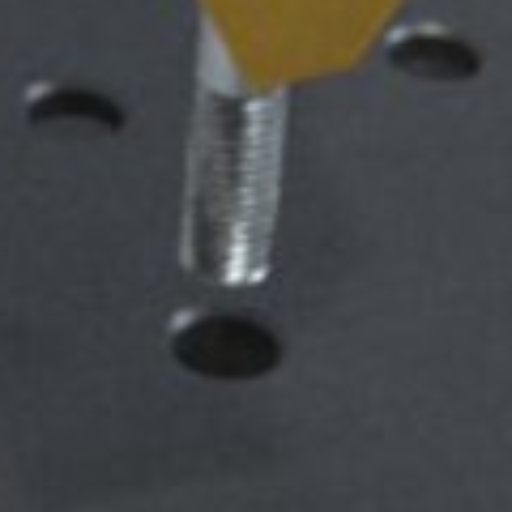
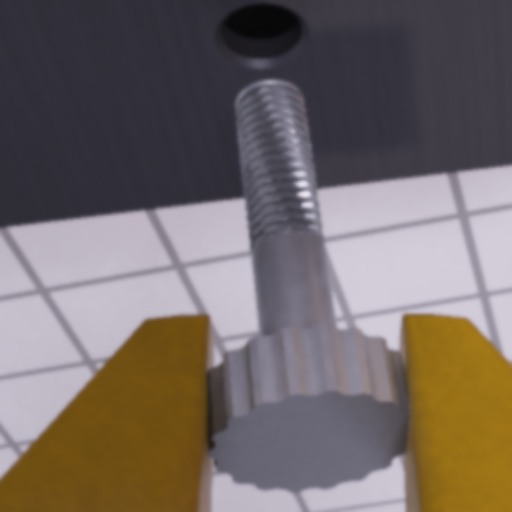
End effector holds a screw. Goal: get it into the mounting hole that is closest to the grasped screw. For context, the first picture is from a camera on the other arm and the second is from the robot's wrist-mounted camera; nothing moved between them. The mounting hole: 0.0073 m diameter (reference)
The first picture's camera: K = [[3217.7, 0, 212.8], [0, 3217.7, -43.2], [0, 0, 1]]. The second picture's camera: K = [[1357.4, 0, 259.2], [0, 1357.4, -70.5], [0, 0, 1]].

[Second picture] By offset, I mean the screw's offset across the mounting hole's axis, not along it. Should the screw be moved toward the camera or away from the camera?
toward the camera
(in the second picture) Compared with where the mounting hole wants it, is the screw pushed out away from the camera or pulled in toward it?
Pushed out
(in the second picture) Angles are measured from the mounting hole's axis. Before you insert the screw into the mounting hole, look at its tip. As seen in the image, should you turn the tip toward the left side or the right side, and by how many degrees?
The right side, 3 degrees
